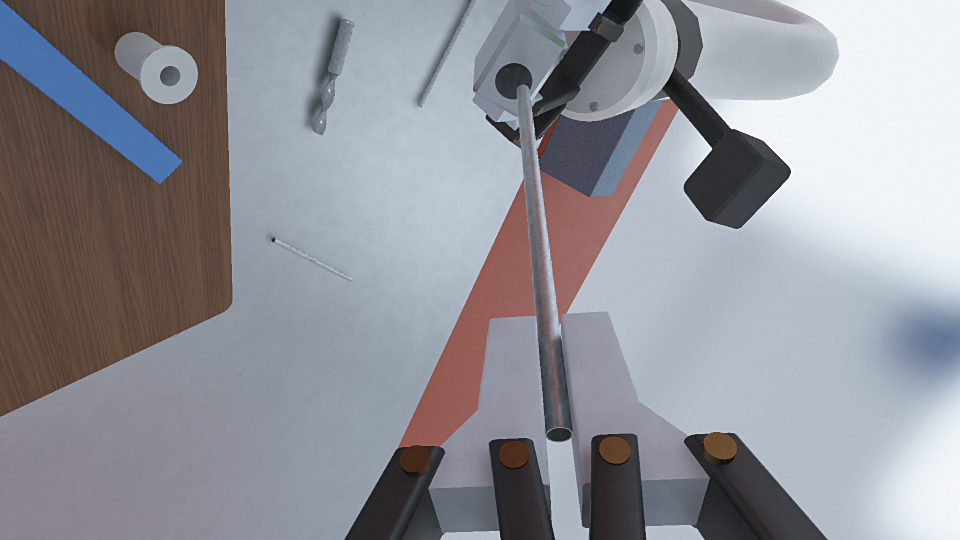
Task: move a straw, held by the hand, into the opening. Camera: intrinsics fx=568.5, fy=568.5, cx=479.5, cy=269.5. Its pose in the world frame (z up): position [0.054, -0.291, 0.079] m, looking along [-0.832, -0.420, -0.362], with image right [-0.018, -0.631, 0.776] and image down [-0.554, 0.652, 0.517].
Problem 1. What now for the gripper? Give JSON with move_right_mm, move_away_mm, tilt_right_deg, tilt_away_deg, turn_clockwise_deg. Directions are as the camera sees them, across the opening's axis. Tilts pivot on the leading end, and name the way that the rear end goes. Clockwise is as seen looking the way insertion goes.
{"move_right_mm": -3.0, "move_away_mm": -0.2, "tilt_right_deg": 0, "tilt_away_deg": 0, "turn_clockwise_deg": 0}
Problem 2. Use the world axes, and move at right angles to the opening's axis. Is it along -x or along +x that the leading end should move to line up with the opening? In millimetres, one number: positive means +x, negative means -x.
0
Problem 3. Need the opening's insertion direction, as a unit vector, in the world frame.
[-0.27, -0.75, -0.60]
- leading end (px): [522, 91]
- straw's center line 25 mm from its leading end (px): [526, 123]
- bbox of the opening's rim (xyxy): [495, 63, 532, 99]
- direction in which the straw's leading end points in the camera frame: [0.01, -0.66, 0.75]
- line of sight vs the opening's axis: 23°
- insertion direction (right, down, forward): [0.02, -0.65, 0.76]
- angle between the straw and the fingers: 1°
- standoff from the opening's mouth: 9 mm
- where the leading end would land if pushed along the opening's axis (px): [521, 81]
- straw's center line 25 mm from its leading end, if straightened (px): [525, 122]
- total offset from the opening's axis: 3 mm
